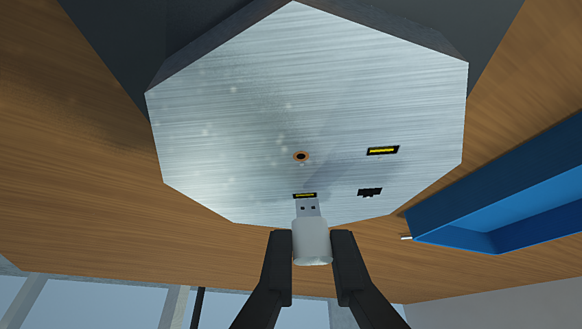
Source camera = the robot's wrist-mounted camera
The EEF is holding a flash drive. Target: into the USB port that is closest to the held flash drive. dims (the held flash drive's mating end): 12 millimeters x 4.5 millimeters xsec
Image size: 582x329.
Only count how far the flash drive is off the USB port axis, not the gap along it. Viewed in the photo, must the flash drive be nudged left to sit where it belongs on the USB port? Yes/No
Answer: Yes

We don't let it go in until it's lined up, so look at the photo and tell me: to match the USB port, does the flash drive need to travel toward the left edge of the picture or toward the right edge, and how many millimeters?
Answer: Toward the left edge, 1 mm

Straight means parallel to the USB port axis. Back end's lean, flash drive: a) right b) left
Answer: a

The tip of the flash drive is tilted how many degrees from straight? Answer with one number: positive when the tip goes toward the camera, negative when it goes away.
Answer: -7°

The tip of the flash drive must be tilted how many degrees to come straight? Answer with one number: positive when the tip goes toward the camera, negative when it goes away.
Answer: +7°
